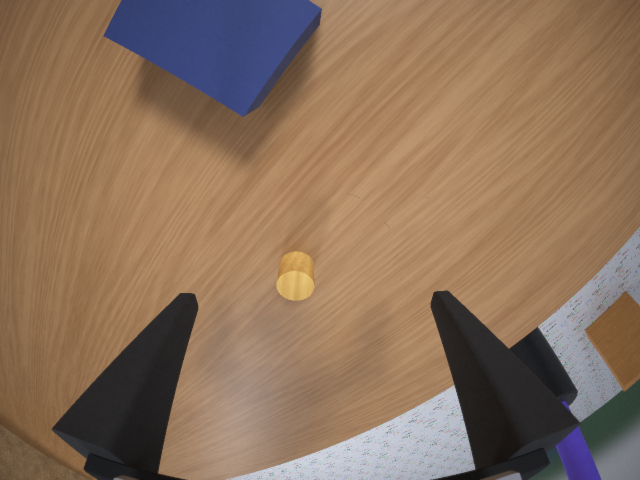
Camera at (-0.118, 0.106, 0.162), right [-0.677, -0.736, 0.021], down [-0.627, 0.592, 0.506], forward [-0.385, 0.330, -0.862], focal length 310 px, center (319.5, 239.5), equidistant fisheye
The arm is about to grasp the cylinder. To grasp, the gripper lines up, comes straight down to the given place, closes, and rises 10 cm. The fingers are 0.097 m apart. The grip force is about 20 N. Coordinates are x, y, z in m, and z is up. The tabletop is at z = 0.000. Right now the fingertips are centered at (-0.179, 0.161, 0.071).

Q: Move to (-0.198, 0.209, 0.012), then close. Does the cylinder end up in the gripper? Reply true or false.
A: false

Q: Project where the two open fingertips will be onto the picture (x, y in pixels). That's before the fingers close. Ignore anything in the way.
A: (208, 294) and (356, 294)

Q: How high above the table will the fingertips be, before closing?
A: 0.012 m

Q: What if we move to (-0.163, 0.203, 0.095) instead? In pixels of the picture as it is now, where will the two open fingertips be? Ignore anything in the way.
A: (108, 359) and (333, 377)

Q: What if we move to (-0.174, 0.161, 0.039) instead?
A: (209, 252) and (407, 251)

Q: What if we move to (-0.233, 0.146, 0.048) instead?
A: (313, 313) and (485, 304)

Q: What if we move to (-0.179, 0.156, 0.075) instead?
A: (201, 300) and (446, 297)

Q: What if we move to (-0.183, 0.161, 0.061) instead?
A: (210, 290) and (429, 288)

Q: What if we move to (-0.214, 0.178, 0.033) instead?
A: (250, 306) and (417, 303)

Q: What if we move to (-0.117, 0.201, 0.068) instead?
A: (62, 256) and (253, 259)
